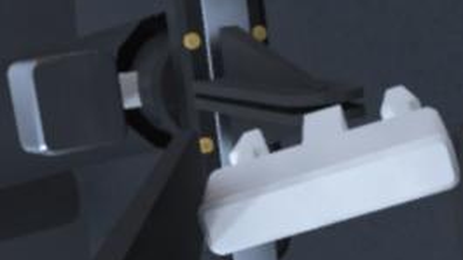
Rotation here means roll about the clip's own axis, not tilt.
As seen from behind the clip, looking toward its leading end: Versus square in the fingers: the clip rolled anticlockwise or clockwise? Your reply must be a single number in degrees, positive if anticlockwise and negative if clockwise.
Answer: 15.5

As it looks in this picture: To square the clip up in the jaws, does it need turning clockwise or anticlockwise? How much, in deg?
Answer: Clockwise, 15.5 degrees

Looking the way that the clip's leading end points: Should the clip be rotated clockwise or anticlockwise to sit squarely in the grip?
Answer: Clockwise

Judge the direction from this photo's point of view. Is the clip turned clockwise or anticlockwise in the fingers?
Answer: Anticlockwise
